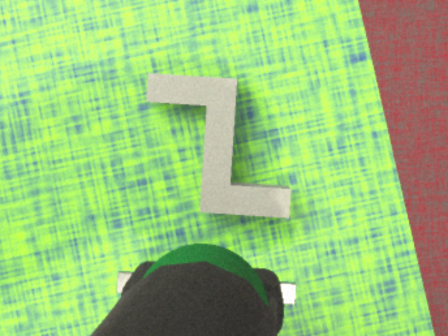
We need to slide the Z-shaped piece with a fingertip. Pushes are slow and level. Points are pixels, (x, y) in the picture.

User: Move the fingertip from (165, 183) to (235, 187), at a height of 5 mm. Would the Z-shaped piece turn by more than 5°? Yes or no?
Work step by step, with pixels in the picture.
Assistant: In the picture, it goes mostly right.
The center of mass is at (219, 144).
The push's line passes below the center of mass.
Pushing right, below the center of mass, turns it counterclockwise.
Answer: Yes
